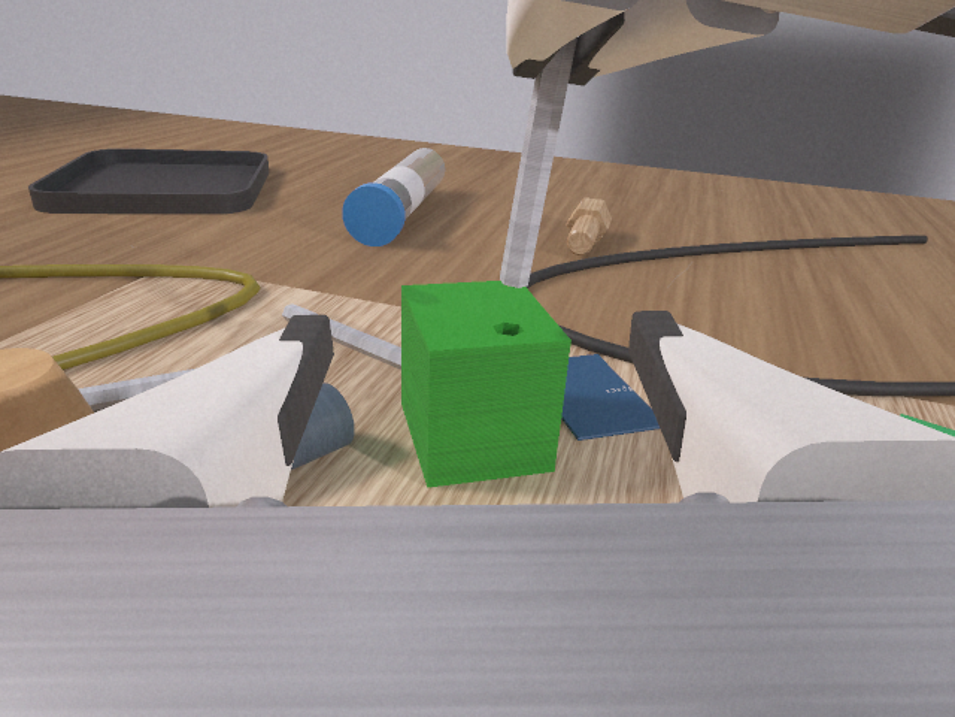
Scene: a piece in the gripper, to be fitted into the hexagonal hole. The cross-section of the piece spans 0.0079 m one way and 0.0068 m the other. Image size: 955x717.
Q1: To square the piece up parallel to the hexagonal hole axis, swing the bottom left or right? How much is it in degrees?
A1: right, 6 degrees

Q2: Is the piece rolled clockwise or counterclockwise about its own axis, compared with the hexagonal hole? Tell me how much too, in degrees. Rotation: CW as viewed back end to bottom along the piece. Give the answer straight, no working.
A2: 0 degrees

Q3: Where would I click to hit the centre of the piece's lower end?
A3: (513, 282)

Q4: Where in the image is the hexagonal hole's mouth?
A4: (508, 329)

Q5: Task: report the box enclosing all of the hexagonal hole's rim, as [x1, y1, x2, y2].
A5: [493, 322, 523, 335]

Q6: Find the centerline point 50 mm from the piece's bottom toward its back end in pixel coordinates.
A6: (550, 84)

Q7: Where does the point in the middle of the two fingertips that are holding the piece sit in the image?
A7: (549, 66)

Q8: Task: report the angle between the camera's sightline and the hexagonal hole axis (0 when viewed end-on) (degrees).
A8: 65 degrees

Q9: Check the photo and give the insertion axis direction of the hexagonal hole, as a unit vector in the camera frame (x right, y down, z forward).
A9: [-0.05, 0.88, 0.46]

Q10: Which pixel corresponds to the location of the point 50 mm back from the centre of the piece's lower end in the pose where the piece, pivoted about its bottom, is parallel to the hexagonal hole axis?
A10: (529, 81)

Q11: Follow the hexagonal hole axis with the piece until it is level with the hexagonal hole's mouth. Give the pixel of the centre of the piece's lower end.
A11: (509, 330)

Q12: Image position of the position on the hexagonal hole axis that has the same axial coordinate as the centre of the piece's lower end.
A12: (512, 281)
